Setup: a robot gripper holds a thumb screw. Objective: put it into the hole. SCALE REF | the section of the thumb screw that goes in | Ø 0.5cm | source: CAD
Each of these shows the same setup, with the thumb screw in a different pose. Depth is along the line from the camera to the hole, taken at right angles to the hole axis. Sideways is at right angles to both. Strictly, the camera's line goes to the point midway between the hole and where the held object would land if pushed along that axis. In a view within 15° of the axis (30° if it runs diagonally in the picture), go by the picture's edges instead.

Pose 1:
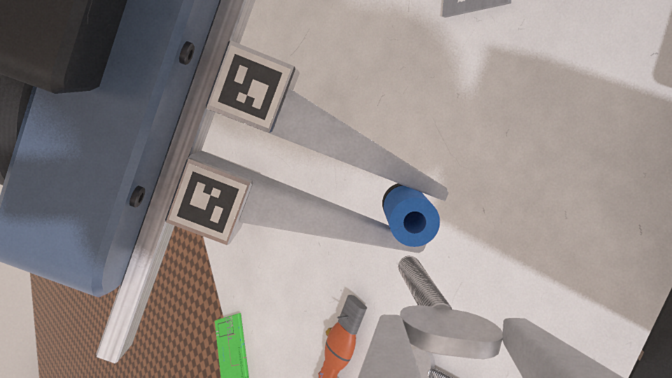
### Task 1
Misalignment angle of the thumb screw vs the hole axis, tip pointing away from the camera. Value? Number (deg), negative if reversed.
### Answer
-4

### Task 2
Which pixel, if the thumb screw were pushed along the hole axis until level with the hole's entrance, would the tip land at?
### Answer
(403, 251)

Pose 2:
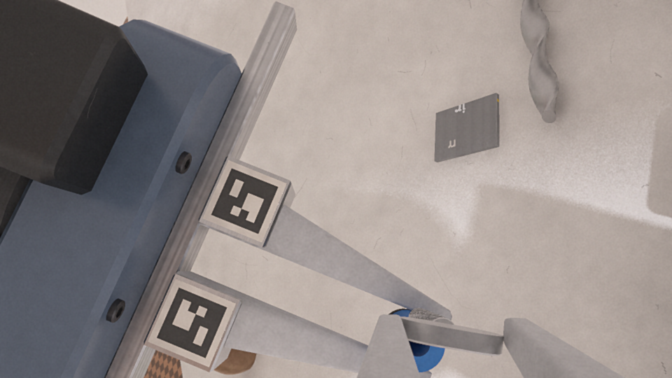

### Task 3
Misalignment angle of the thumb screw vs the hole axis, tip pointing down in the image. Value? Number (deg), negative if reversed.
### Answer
0

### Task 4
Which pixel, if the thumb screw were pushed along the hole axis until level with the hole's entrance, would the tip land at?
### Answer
(419, 319)

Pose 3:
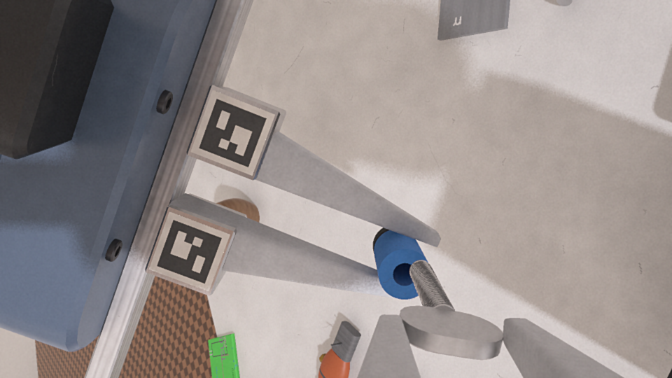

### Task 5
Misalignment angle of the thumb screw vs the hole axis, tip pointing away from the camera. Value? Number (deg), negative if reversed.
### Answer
0

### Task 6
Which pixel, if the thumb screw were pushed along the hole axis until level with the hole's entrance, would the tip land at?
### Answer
(417, 264)

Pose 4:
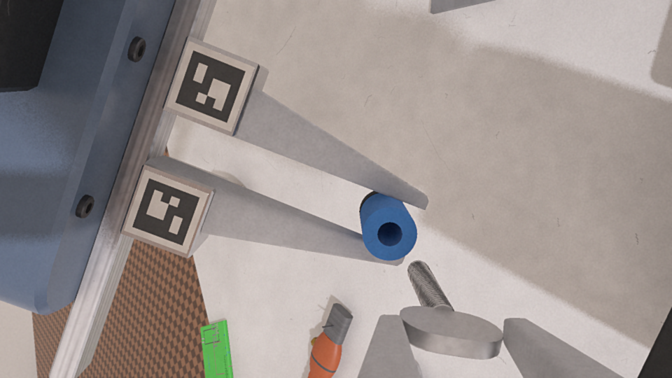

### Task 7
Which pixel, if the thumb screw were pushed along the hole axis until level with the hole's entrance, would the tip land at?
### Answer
(417, 269)

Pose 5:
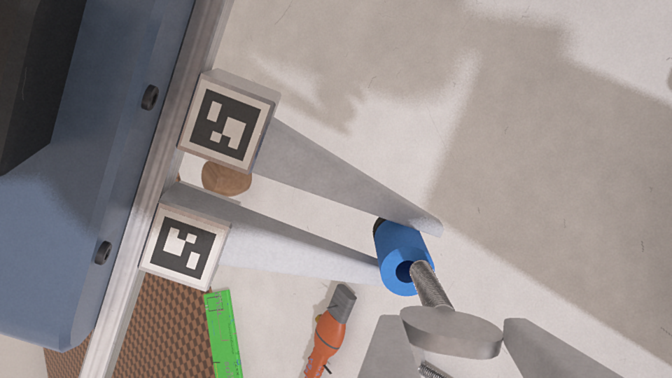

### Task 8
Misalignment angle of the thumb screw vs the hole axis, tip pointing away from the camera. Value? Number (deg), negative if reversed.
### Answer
7

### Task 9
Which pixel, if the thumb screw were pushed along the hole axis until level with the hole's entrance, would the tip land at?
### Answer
(420, 269)

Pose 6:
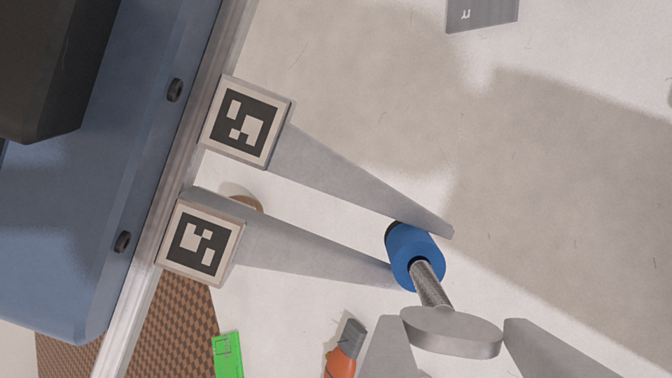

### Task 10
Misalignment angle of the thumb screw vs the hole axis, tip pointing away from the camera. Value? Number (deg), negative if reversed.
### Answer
0

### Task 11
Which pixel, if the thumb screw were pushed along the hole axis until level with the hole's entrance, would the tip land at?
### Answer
(419, 267)

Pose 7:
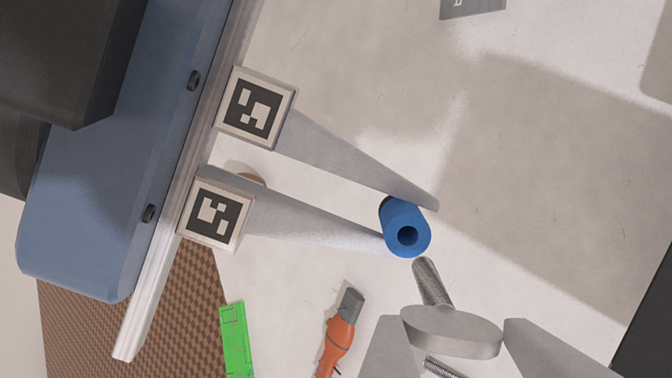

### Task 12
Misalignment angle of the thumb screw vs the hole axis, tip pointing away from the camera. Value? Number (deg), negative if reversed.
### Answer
1

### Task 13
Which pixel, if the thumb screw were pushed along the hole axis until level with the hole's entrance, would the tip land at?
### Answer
(411, 239)
